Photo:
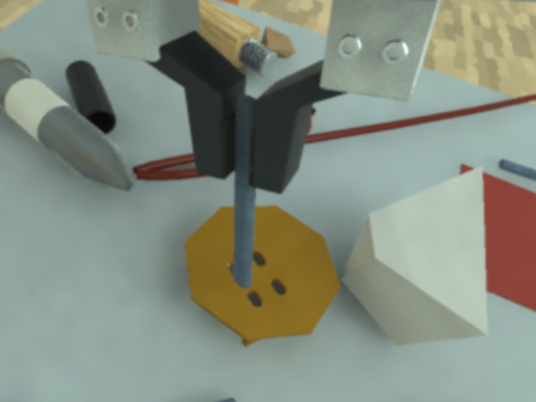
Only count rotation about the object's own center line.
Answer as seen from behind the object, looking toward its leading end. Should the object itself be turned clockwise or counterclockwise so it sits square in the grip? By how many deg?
28° counterclockwise
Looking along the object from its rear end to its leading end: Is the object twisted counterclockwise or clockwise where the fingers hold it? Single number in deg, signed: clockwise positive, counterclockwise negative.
28
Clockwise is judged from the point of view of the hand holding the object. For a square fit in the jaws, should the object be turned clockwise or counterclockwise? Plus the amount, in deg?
28° counterclockwise
